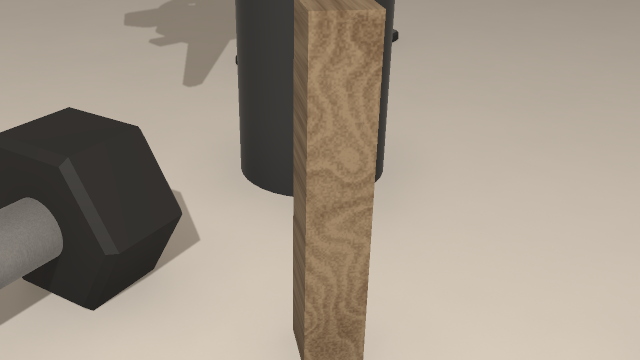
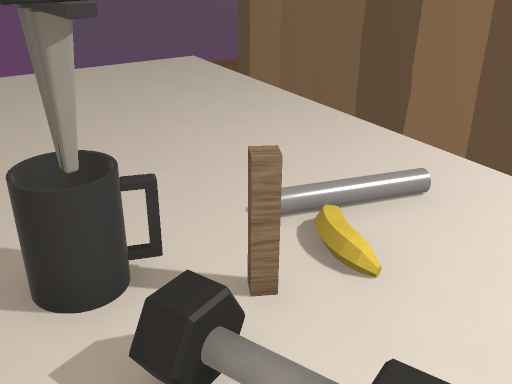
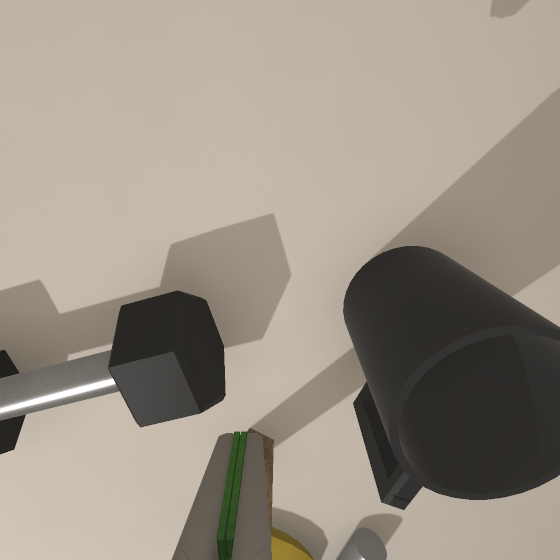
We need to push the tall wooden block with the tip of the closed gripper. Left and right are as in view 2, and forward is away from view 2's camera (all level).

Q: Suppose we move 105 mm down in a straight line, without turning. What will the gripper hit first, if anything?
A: Nothing
